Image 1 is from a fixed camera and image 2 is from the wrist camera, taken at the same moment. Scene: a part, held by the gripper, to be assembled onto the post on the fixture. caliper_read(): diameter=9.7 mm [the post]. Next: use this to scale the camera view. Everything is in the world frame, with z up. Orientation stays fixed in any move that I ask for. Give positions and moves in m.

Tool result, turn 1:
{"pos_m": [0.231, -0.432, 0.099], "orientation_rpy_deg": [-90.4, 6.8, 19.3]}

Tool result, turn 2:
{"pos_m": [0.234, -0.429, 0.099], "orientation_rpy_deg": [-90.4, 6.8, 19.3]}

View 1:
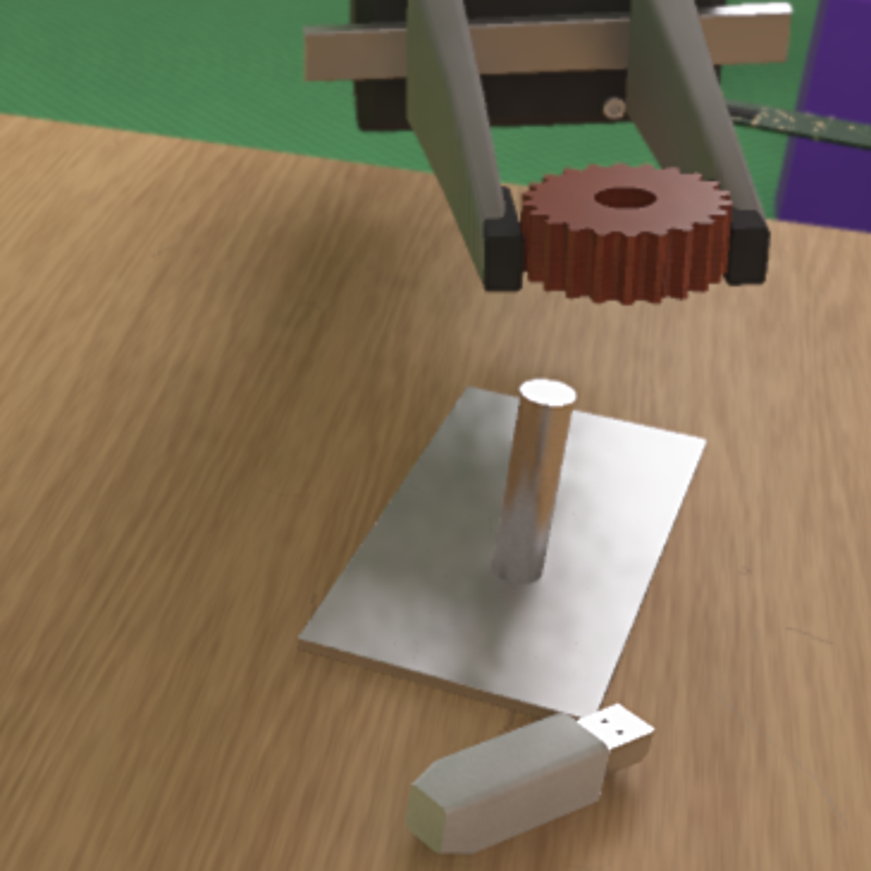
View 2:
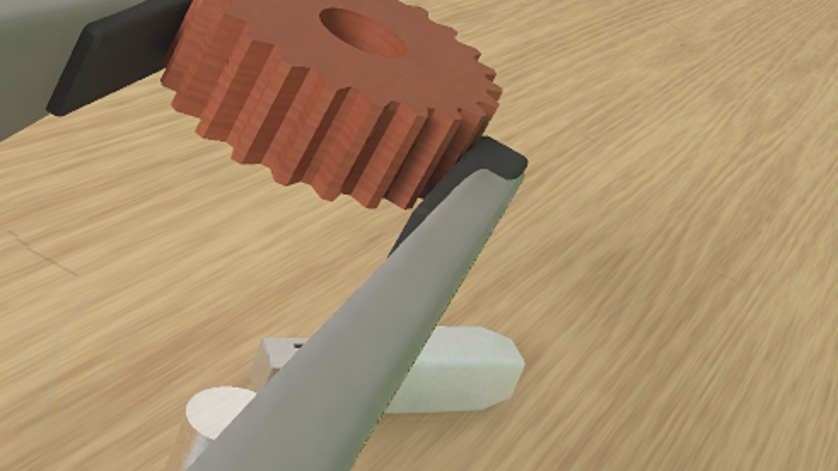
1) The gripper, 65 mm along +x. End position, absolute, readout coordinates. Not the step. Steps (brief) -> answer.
Now at [0.234, -0.429, 0.099]
Move by [0.065, 0.000, 0.000]
x: 0.234 + 0.065 = 0.299
y: -0.429 + 0.000 = -0.429
z: 0.099 + 0.000 = 0.099
Final answer: [0.299, -0.429, 0.099]

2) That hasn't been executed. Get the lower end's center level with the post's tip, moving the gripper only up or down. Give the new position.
[0.234, -0.429, 0.068]
